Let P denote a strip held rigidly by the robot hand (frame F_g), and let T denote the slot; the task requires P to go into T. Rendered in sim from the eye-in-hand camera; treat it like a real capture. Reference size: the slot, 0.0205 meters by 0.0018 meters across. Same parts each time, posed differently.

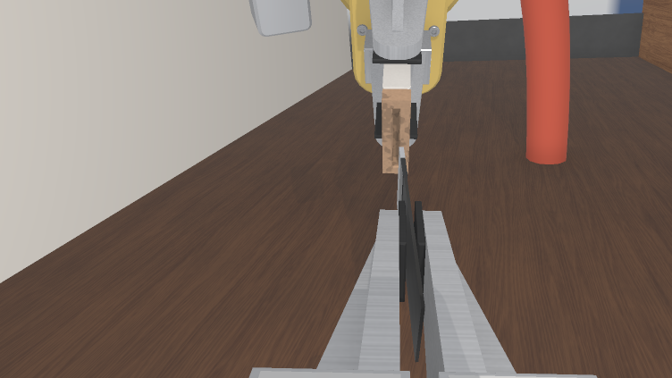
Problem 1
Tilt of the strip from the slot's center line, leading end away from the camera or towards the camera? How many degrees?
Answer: 2.4° away
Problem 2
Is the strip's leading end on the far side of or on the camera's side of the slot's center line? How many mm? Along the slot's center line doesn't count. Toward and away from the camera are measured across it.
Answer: 2.3 mm to the far side

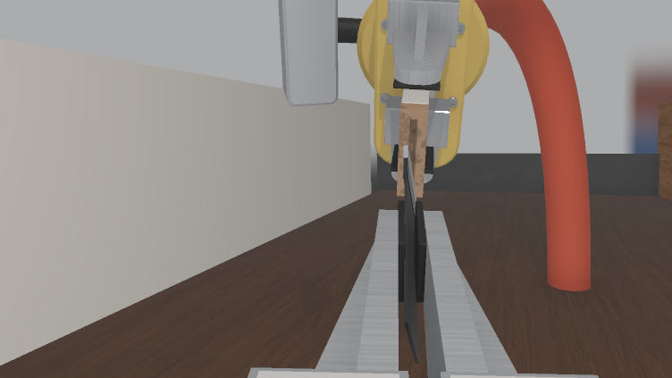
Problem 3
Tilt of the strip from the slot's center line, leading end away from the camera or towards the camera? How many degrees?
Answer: 20.3° towards
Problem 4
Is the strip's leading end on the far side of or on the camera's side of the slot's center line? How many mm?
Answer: 0.2 mm to the far side

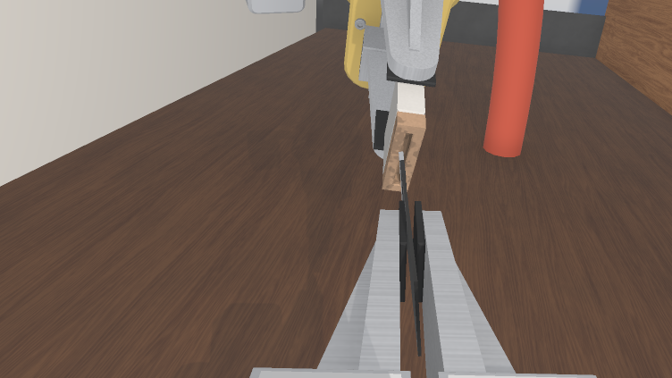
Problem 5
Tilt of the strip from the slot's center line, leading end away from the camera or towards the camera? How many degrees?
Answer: 15.8° away
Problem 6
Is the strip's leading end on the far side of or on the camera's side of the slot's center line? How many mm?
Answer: 0.1 mm to the far side

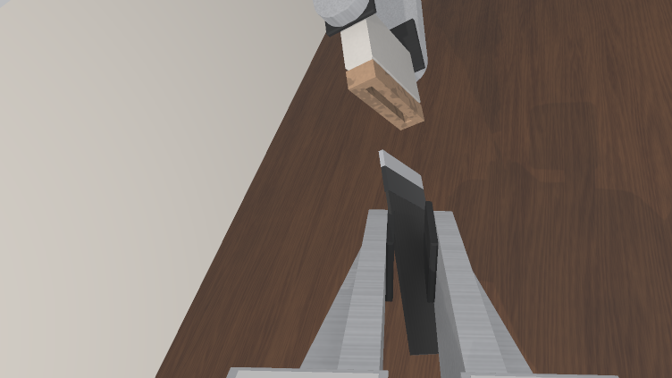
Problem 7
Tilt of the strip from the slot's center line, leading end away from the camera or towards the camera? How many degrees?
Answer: 1.1° away
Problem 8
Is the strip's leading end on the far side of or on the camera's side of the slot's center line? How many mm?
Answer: 4.1 mm to the far side

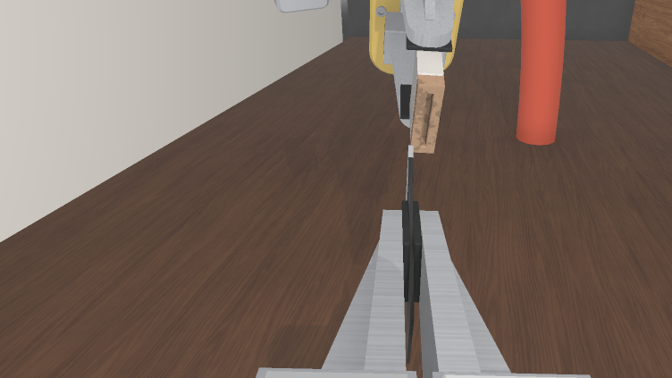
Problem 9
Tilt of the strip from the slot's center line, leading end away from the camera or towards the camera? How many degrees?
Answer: 0.7° away
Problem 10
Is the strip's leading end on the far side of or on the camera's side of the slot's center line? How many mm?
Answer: 3.6 mm to the camera's side

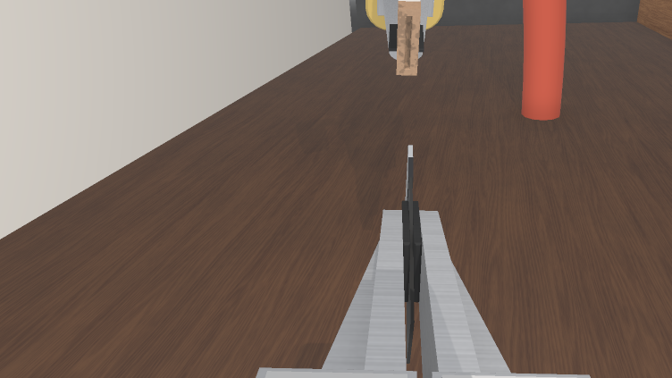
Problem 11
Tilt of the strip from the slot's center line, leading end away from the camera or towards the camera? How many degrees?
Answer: 0.0°
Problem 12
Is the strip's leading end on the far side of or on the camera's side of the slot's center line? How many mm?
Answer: 0.0 mm

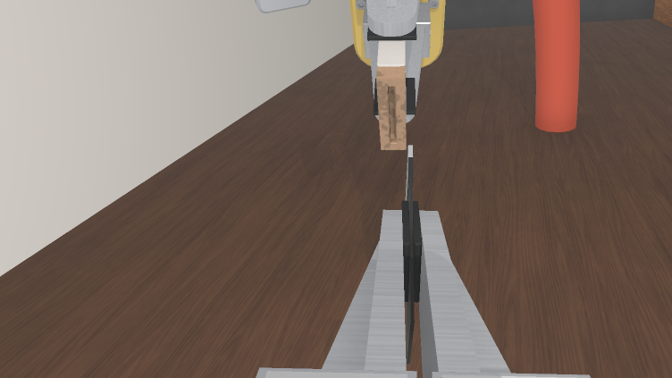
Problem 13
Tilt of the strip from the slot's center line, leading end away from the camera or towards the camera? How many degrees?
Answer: 0.0°
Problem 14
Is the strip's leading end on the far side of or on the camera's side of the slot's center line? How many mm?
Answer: 3.4 mm to the far side

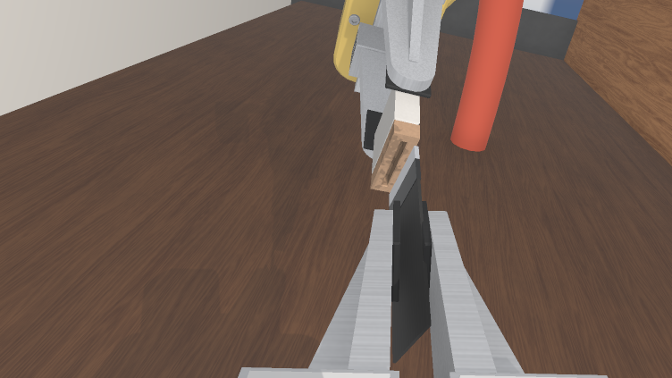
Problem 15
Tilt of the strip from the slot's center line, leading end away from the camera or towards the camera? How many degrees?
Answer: 1.3° away
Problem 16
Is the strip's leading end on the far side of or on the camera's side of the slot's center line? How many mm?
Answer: 12.0 mm to the camera's side
